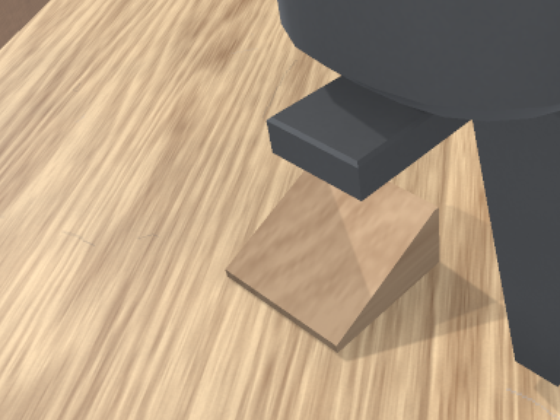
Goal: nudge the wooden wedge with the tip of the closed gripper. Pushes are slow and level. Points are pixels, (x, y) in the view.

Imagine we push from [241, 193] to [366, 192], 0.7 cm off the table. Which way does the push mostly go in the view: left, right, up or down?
right

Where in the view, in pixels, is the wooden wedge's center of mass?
[345, 240]

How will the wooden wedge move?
It slides, and turns clockwise by about 35° (seen from above).
